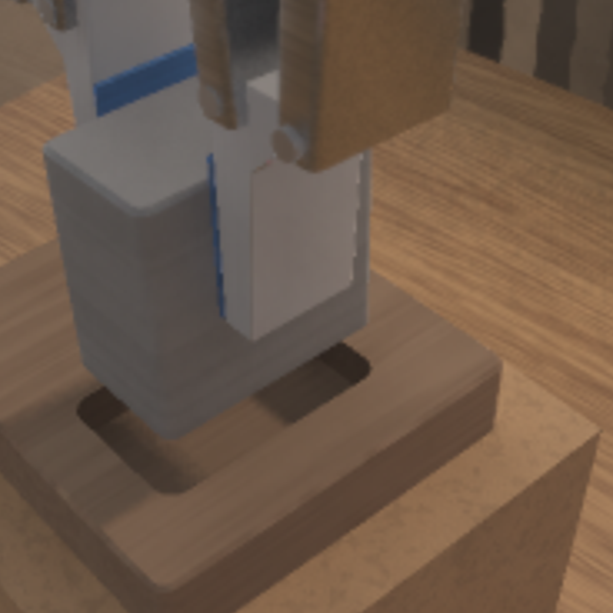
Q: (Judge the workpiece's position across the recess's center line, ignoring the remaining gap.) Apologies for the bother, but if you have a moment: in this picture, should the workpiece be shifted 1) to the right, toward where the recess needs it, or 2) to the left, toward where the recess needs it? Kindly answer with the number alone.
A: 2
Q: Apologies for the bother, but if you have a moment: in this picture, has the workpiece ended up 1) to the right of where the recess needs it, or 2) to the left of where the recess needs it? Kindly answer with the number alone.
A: 1
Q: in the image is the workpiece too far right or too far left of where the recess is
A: too far right
